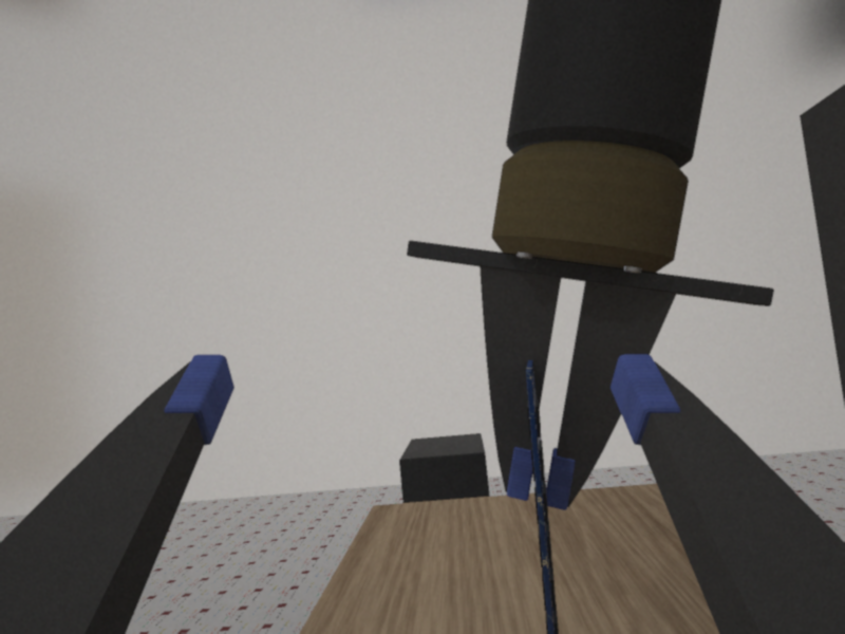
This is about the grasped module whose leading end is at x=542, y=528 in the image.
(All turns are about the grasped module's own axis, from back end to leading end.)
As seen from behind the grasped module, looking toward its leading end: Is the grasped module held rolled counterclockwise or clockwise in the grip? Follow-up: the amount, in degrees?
clockwise, 14.0°
